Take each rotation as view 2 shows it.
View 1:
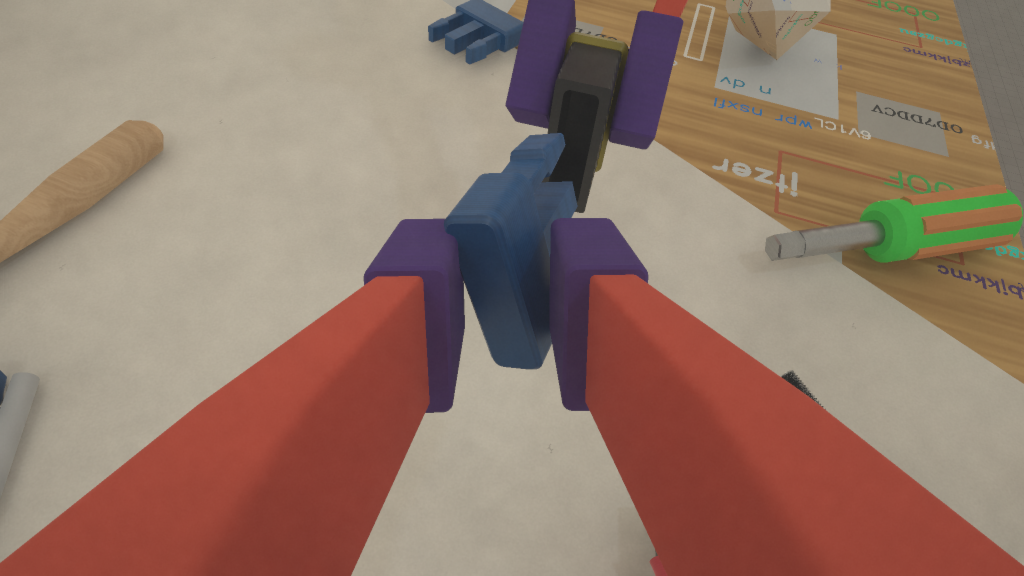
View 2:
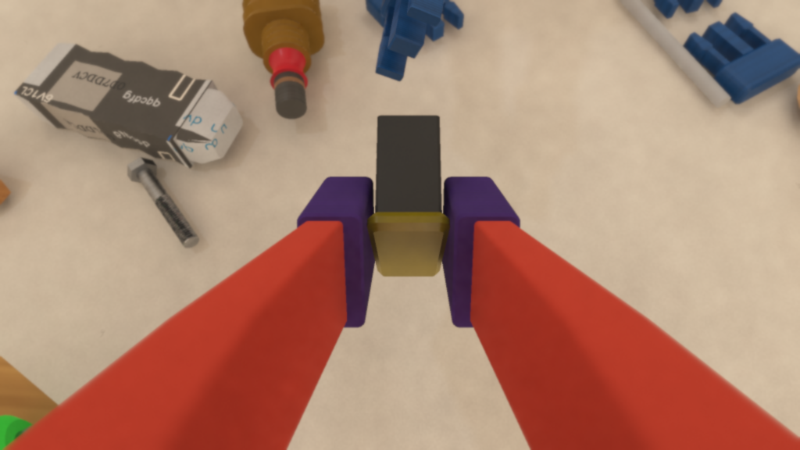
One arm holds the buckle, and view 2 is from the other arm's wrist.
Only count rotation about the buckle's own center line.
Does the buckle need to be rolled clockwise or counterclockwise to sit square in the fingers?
counterclockwise
